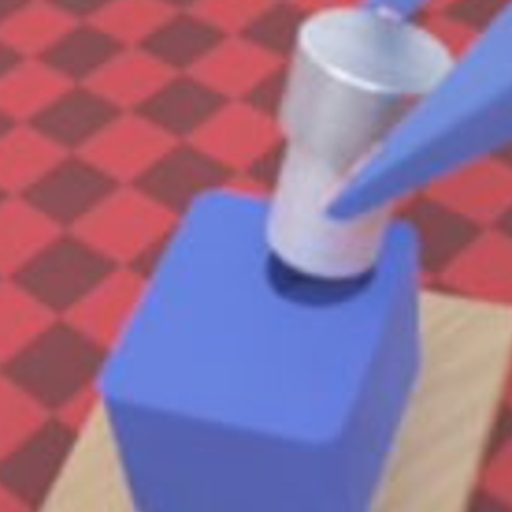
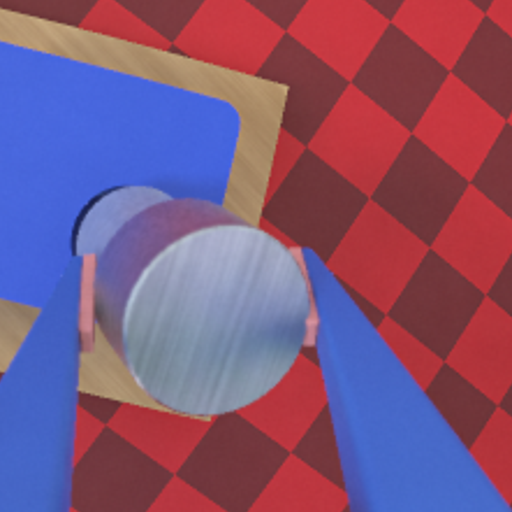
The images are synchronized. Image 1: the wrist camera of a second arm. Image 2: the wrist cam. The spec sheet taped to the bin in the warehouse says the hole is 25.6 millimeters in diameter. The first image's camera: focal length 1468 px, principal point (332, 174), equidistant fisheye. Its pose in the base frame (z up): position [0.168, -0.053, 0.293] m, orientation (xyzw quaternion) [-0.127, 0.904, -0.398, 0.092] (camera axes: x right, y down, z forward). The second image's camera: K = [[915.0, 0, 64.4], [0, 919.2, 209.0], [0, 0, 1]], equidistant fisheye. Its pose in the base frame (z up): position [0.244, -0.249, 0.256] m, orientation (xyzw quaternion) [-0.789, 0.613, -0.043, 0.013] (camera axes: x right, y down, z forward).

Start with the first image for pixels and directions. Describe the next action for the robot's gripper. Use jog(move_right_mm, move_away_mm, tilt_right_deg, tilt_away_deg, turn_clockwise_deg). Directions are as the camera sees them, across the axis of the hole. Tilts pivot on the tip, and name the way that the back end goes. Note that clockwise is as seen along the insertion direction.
jog(-0.1, 0.0, -18, -7, 0)
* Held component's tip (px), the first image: (319, 247)
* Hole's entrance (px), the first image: (321, 266)
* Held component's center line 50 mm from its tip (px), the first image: (376, 56)
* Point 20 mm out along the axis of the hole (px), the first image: (314, 201)
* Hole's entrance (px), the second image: (128, 243)
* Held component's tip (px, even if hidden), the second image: (132, 242)
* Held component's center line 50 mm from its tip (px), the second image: (217, 321)
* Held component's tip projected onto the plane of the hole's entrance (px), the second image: (128, 243)
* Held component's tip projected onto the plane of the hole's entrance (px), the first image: (321, 266)
